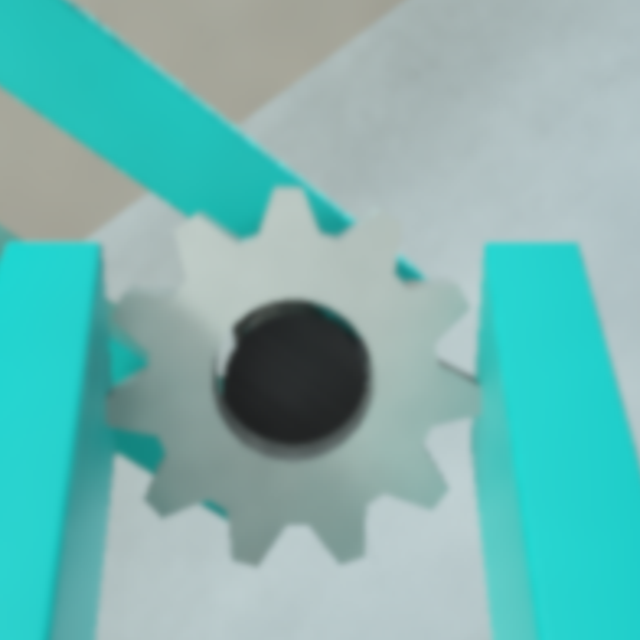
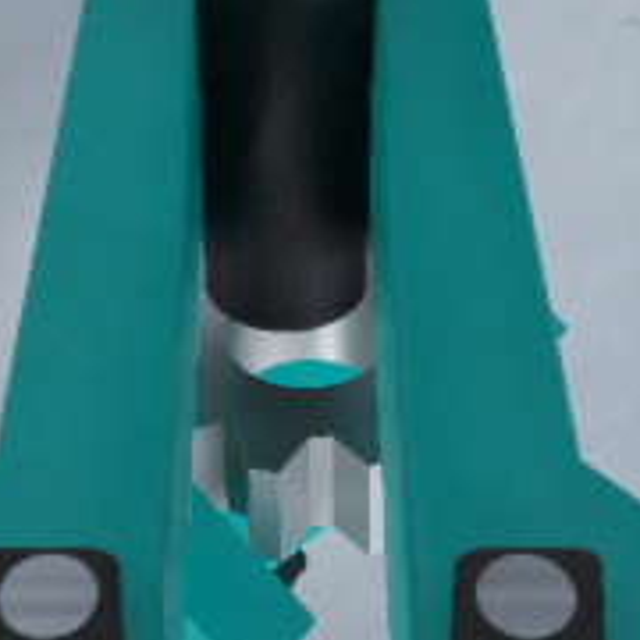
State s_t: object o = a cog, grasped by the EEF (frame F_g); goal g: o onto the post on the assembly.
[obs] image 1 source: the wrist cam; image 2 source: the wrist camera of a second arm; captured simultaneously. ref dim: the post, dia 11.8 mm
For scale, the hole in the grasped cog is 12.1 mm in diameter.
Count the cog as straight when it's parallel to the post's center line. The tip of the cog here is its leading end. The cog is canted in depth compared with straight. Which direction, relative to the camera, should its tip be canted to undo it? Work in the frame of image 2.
Away from the camera
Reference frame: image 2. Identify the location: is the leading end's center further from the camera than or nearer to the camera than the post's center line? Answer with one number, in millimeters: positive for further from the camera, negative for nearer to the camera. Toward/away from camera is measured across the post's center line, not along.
-1
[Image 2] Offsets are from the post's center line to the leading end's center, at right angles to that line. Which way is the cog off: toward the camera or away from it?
Toward the camera, 1 mm.
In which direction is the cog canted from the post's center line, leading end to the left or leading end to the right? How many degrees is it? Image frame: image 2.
1 degree left
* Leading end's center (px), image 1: [293, 368]
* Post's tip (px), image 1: [294, 386]
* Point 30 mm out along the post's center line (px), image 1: [279, 439]
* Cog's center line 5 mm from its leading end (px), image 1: [293, 375]
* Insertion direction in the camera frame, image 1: [0.02, -0.01, 1.00]
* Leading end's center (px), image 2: [307, 328]
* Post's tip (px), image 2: [285, 278]
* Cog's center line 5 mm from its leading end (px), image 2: [308, 380]
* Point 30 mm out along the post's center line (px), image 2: [285, 579]
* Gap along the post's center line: 4 mm
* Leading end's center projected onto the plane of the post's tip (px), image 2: [307, 288]
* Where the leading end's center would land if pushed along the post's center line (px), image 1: [294, 363]
